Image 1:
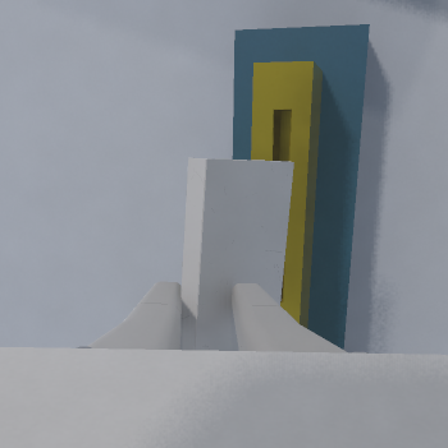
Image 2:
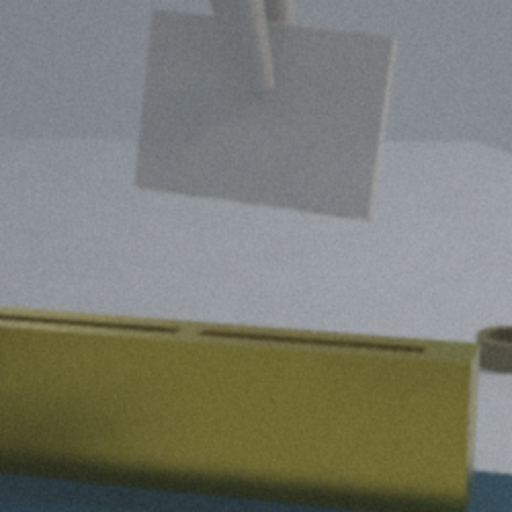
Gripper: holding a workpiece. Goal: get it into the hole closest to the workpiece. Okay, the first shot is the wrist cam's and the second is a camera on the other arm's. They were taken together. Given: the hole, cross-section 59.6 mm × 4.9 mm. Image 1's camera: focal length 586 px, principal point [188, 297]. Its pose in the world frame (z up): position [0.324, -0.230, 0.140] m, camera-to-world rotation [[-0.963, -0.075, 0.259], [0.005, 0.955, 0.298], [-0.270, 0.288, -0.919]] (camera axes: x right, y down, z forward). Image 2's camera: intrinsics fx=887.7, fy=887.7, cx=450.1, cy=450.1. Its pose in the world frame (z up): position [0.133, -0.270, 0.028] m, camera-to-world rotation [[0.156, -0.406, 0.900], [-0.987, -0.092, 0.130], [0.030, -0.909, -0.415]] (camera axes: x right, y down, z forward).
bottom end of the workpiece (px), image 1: [275, 277]
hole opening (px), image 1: [278, 210]
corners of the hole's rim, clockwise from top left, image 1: [274, 109], [290, 109], [282, 302], [267, 301]
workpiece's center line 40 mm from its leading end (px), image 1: [191, 305]
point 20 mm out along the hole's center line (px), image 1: [269, 221]
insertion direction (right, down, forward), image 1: [0.27, -0.29, 0.92]
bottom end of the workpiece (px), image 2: [252, 203]
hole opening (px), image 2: [310, 340]
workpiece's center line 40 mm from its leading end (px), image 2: [273, 30]
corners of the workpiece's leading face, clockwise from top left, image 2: [134, 186], [367, 219], [372, 221], [142, 189]
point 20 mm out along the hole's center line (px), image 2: [307, 263]
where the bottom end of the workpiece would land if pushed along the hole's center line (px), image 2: [260, 342]
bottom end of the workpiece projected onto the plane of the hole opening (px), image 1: [290, 249]

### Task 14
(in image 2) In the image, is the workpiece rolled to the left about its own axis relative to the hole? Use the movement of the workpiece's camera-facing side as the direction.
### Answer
yes

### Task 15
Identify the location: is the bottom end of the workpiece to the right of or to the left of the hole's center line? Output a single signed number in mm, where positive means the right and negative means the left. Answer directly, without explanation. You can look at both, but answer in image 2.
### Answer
-12.7

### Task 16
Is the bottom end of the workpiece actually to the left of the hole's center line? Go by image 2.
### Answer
yes

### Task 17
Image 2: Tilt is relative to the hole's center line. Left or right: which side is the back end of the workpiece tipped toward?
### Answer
Right

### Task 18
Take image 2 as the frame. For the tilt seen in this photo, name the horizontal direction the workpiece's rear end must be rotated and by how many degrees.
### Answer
Left, 10.1°

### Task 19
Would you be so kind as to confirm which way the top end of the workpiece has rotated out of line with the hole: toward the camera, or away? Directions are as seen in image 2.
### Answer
Away

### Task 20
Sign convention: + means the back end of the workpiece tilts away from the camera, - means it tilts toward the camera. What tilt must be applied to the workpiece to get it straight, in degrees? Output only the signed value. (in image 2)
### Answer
-15.4

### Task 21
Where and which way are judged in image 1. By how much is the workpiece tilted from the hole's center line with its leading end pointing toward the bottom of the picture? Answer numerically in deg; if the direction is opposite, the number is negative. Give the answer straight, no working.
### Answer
4.4

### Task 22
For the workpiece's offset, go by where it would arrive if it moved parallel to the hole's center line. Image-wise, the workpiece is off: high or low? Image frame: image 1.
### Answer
Low

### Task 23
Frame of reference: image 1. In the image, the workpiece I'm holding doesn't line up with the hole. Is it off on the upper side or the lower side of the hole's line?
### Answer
lower
